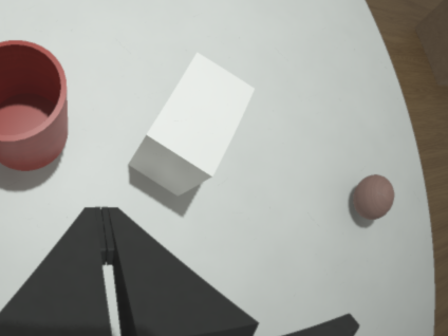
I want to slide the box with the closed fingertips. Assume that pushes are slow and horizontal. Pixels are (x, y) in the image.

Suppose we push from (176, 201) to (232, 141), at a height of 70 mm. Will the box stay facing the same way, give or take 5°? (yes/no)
no
